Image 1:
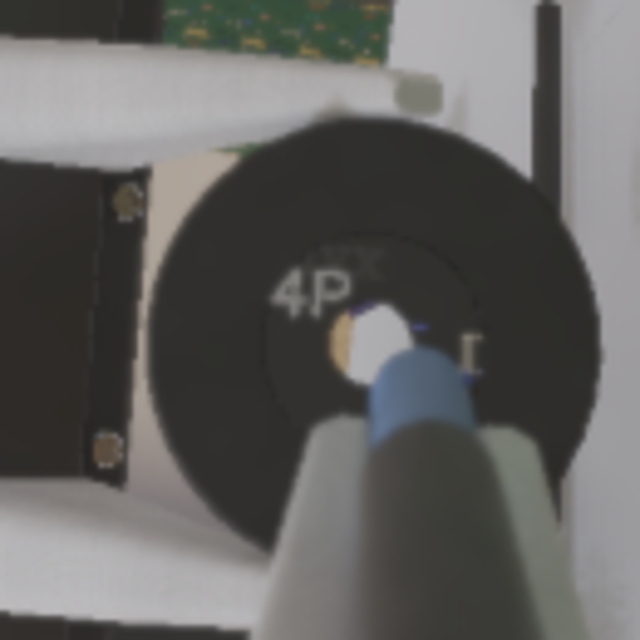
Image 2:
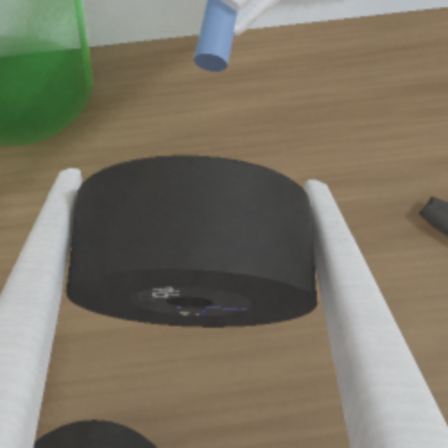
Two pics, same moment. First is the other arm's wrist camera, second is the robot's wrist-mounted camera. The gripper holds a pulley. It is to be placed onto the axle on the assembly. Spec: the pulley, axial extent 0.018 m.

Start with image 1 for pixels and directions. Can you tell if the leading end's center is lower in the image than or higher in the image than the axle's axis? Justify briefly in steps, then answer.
Leading end at x=372, y=344, axle at x=418, y=395
Gap along the axis ≈ 30.9 mm
Pushed straight on, it lands at x=373, y=416
Its miss has a component of 21.8 px toward the bottom of the picture
Scale that way ≈ 13.37 px/mm
Offset = 21.8 / 13.37 = 1.6 mm
Answer: Lower

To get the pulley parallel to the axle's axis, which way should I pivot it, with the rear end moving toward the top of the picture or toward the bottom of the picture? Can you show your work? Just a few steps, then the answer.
Leading end at x=372, y=344
10 mm back along its center line: x=371, y=343
If it were straight, that would be at x=372, y=325
The difference has a component of 17.7 px toward the bottom of the picture
At about 10.45 px/mm, that's 17.7 / 10.45 = 1.7 mm
Its rear end leans asin(1.7 / 10) = 10° that way, so its leading end points toward the top of the picture
Answer: Up
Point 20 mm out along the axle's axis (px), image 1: x=413, y=347
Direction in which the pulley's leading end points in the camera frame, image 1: [-0.01, -0.16, -0.99]
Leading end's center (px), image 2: x=192, y=199
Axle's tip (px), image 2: x=210, y=62
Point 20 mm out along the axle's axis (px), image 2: x=192, y=149
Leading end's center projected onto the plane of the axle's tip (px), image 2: x=220, y=56

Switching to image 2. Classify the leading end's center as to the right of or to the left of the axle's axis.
Right

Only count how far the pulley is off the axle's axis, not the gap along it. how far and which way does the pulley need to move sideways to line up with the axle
1.8 mm left
